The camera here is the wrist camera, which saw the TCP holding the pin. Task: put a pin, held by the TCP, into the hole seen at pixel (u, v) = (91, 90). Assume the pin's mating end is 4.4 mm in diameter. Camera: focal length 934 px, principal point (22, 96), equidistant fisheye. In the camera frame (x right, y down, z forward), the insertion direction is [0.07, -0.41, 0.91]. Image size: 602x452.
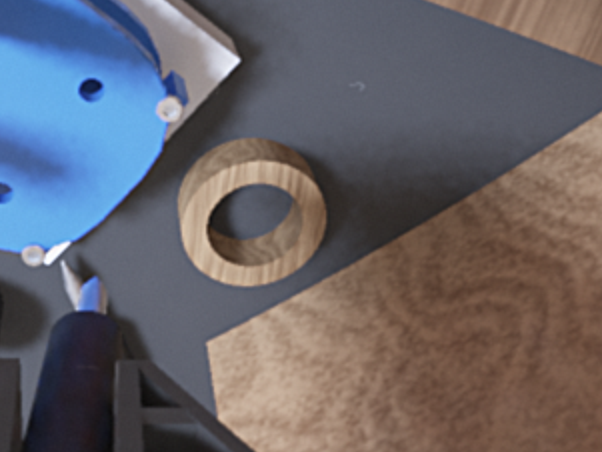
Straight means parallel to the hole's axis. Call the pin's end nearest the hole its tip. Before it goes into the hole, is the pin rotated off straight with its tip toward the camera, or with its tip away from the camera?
It's rotated with its tip away from the camera.
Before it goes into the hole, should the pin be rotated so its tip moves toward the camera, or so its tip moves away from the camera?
It should be rotated so its tip moves toward the camera.
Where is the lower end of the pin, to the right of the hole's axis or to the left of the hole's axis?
Right
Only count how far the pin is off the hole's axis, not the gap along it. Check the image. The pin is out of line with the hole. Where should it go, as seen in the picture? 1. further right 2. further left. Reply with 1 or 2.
2
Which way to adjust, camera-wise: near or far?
Near.
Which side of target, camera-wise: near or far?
Far.
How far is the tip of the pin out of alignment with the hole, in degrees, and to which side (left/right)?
4 degrees, right
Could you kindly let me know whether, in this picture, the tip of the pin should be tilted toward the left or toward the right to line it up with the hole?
The tip should be tilted toward the left.
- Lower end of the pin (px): (96, 278)
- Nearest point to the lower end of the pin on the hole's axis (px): (91, 157)
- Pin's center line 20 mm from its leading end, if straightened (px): (96, 358)
